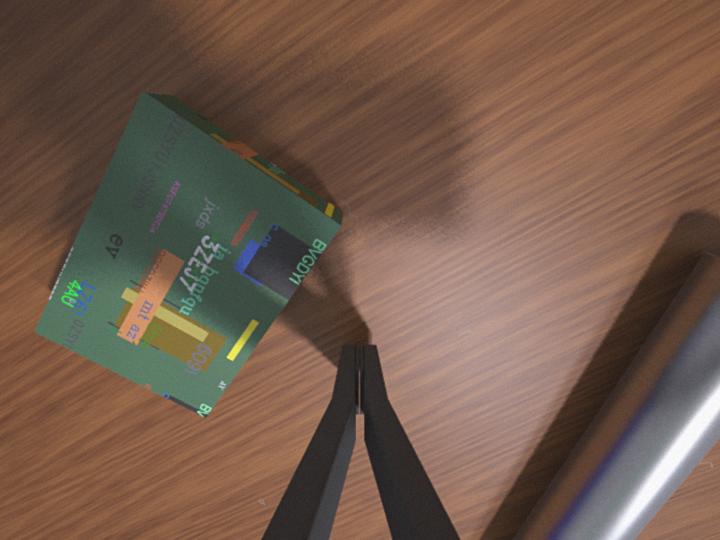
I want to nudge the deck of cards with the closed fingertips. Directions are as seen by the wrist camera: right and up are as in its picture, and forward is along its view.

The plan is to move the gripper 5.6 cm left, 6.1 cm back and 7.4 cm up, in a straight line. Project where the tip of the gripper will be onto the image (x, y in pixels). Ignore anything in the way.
(71, 63)

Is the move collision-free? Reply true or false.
false
